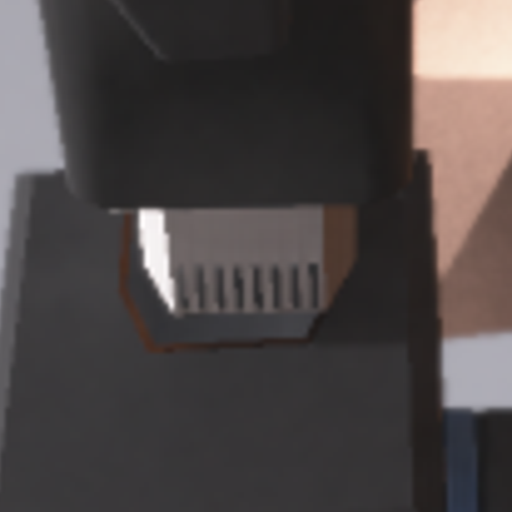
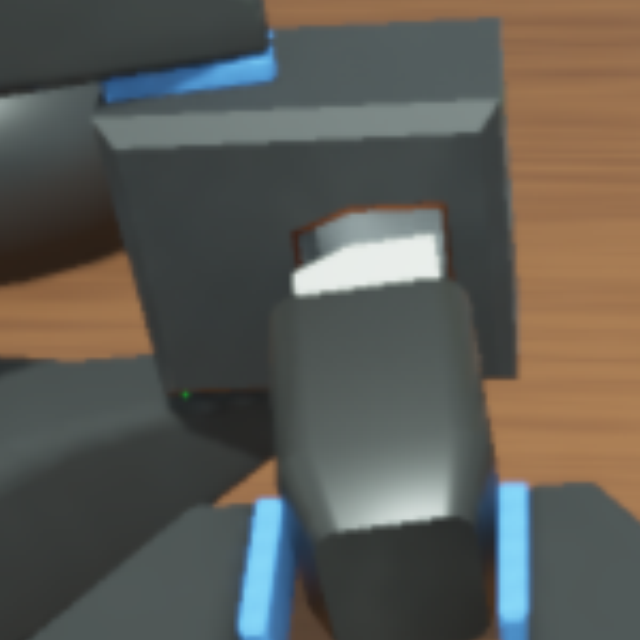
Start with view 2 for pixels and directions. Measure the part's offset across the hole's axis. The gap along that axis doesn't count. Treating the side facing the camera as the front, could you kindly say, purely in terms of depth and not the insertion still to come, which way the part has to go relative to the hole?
Toward the front

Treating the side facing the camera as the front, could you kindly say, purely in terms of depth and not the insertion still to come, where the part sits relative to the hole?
Behind it

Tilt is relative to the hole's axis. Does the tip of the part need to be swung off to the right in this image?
Yes.

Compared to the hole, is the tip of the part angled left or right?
Left.

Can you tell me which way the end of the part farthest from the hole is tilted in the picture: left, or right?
Right

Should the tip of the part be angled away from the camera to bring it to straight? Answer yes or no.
yes

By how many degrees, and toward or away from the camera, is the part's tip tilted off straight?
2 degrees, toward the camera.
